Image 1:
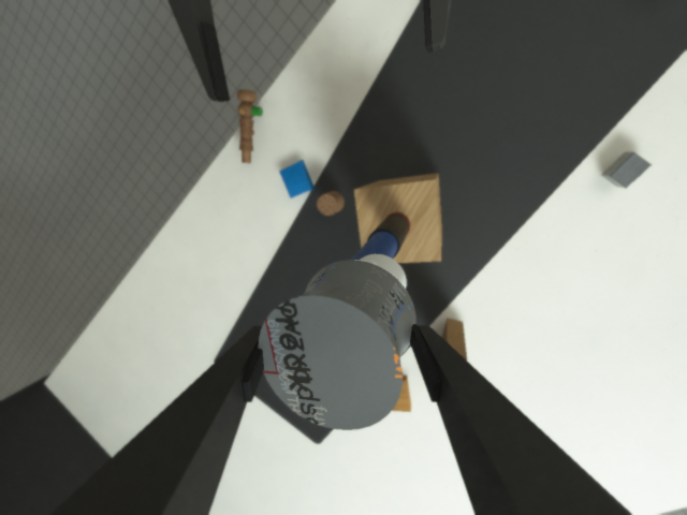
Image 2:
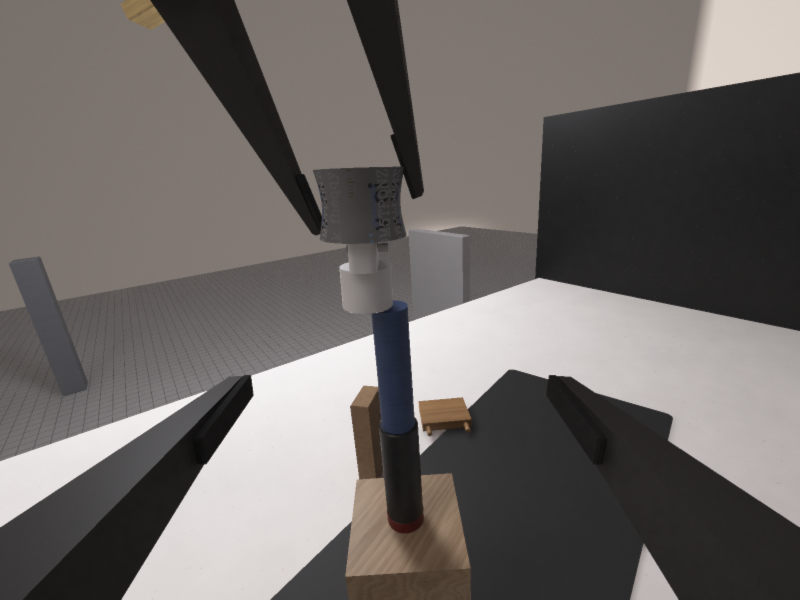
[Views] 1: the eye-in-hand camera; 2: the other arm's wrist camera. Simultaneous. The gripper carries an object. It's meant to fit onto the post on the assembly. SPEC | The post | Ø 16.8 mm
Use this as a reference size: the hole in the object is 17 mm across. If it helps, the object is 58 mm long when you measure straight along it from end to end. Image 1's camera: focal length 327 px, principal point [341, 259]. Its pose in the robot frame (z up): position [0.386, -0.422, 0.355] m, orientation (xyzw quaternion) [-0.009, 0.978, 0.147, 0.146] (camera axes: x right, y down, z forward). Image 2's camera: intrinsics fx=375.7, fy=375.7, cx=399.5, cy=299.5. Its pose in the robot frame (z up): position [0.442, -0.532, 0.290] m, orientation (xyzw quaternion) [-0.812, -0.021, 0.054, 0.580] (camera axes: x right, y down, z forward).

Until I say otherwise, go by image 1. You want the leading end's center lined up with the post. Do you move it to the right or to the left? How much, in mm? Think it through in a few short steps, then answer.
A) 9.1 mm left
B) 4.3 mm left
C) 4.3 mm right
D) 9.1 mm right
Leading end at [378, 280], post at [356, 283]
Gap along the axis ≈ 1.4 mm
Pushed straight on, it lands at [378, 279]
Its miss has a component of 22.1 px to the right
Scale that way ≈ 2.42 px/mm
Offset = 22.1 / 2.42 = 9.1 mm
Answer: A
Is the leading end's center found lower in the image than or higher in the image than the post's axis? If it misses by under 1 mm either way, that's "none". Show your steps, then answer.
Leading end at [378, 280], post at [356, 283]
Gap along the axis ≈ 1.4 mm
Pushed straight on, it lands at [378, 279]
Its miss has a component of 5.9 px toward the top of the picture
Scale that way ≈ 2.3 px/mm
Offset = 5.9 / 2.3 = 2.6 mm
Answer: higher
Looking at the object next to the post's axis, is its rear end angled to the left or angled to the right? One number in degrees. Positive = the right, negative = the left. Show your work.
Leading end at [378, 280]
50 mm back along its center line: [336, 348]
If it were straight, that would be at [342, 347]
The difference has a component of 5.6 px to the left
At about 3.74 px/mm, that's 5.6 / 3.74 = 1.5 mm
Its rear end leans asin(1.5 / 50) = 2° that way, so its leading end points to the right
Answer: -2
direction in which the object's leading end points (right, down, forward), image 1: [0.32, -0.29, 0.90]
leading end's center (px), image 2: [367, 305]
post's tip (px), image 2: [389, 306]
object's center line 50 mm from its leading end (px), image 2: [360, 189]
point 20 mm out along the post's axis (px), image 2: [385, 263]
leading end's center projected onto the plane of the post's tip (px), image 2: [368, 308]
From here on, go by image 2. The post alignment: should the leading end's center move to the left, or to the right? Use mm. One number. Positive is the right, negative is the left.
9.5
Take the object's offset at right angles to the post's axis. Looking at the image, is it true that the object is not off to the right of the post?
Yes
